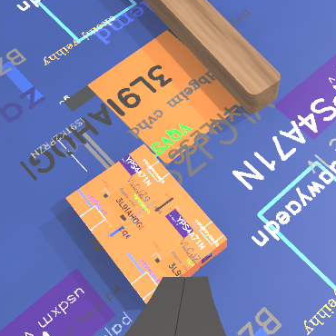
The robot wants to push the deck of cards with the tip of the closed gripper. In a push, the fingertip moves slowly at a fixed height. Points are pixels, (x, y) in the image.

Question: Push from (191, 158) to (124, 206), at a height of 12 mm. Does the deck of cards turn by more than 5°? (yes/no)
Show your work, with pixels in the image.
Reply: In the image, it goes mostly left.
The center of mass is at (147, 222).
The push's line passes above the center of mass.
Pushing left, above the center of mass, turns it counterclockwise.
Answer: yes
